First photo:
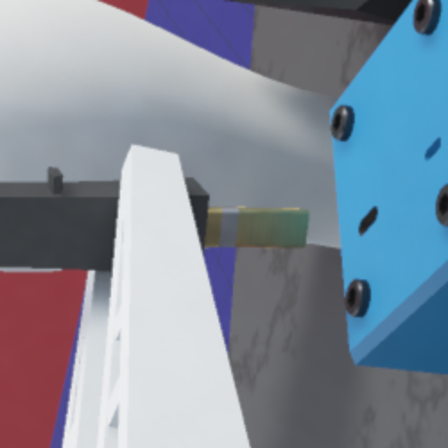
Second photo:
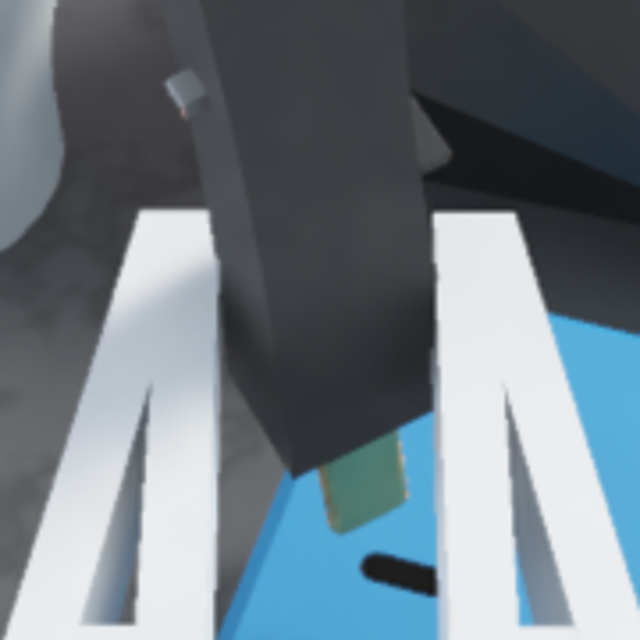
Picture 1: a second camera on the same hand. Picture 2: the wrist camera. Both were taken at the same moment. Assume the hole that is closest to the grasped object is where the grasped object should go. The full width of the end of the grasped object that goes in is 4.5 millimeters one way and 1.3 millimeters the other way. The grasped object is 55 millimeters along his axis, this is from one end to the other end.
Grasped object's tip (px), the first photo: (305,228)
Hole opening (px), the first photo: (368,220)
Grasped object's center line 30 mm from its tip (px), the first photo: (35,224)
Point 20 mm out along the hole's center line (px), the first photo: (194,197)
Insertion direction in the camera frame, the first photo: [0.96, 0.12, 0.24]
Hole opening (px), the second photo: (406,574)
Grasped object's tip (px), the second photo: (368,511)
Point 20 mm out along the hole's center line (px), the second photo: (410,350)
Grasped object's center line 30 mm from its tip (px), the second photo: (307,163)
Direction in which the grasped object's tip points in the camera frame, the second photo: [0.09, 0.52, 0.85]
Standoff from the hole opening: 0.7 cm
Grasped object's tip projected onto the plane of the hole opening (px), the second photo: (368,580)
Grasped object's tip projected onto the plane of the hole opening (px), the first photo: (362,235)
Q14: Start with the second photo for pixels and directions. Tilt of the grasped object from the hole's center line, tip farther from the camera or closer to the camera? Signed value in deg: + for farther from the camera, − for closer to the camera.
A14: 4
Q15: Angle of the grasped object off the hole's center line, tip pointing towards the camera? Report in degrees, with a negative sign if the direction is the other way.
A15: -4
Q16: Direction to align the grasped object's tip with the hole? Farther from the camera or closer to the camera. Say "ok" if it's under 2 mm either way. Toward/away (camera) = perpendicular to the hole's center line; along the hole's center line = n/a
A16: ok
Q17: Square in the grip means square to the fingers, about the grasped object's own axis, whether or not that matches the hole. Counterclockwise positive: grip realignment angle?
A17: -27°
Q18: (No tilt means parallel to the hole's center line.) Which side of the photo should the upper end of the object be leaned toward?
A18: The right.
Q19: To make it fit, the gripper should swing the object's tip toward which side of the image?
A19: Left
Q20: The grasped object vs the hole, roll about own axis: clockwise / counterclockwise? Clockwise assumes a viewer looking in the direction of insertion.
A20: Counterclockwise
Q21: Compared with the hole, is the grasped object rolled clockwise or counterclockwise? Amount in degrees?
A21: Counterclockwise, 45°
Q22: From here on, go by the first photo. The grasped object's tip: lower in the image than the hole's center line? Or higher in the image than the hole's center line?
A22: Lower
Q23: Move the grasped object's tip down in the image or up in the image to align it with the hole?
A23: Up
